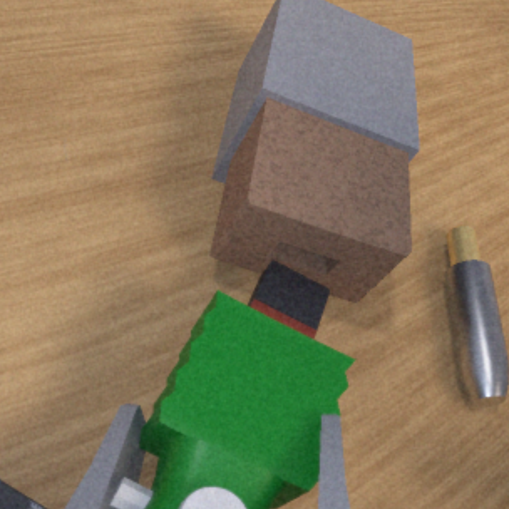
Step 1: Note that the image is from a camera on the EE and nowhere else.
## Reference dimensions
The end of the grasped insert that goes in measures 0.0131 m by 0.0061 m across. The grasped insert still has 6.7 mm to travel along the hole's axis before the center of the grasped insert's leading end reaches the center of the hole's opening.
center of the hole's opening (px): [303, 258]
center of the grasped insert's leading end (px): [295, 281]
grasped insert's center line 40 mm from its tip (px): [227, 453]
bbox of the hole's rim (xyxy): [268, 241, 339, 275]
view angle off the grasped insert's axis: 51 degrees
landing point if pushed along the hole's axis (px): [298, 254]
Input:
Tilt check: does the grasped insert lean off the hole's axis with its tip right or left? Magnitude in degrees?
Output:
right, 11 degrees
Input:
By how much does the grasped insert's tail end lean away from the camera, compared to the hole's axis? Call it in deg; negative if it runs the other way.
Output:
-7
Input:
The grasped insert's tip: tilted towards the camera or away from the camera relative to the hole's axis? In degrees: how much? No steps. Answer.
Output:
away, 7 degrees
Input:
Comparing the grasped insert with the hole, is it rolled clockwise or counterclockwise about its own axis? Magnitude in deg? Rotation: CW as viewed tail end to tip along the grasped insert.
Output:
counterclockwise, 1 degree
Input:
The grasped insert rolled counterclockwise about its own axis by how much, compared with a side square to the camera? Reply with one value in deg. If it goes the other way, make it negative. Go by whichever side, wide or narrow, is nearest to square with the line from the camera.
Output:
-11
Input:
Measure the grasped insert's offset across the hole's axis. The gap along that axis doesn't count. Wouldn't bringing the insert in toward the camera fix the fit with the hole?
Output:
No
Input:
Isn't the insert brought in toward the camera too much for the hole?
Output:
Yes
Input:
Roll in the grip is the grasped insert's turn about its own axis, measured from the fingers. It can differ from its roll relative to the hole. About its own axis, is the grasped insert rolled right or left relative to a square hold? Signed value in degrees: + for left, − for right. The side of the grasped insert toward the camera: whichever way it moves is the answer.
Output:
-28
